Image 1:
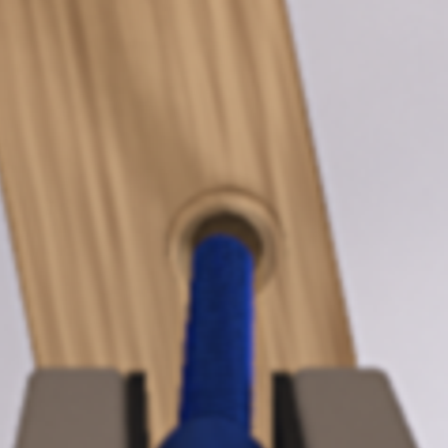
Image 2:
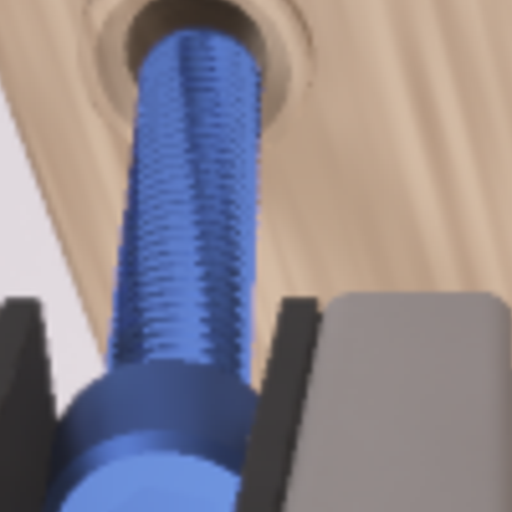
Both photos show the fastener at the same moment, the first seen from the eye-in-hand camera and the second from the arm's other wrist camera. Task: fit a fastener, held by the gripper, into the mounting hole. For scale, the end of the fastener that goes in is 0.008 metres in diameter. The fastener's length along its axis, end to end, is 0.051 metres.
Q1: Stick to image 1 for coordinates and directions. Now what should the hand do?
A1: Swing the fastener's back end 5.4° to the right, pivoting on its leading end. Shift the fastener 0.8 mm to the right. Then push it straight in.
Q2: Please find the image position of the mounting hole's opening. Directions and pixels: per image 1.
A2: (227, 254)
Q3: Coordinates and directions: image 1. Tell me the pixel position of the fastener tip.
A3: (221, 264)
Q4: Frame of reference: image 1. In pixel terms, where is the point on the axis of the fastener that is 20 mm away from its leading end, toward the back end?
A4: (218, 351)
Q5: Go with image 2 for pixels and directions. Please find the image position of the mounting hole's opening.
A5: (193, 66)
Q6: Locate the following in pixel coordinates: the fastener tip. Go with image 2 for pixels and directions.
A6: (201, 80)
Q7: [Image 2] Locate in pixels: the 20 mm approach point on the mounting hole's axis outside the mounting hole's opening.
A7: (148, 219)
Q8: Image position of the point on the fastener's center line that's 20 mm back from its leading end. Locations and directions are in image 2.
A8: (189, 235)
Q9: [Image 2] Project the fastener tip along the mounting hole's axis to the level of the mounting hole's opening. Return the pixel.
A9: (206, 64)
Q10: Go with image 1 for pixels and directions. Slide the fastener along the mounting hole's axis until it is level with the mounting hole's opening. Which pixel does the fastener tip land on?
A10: (220, 255)
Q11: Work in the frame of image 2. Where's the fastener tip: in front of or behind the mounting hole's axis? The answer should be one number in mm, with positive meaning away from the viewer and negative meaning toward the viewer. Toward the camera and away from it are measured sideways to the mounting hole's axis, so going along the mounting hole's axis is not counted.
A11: -0.4
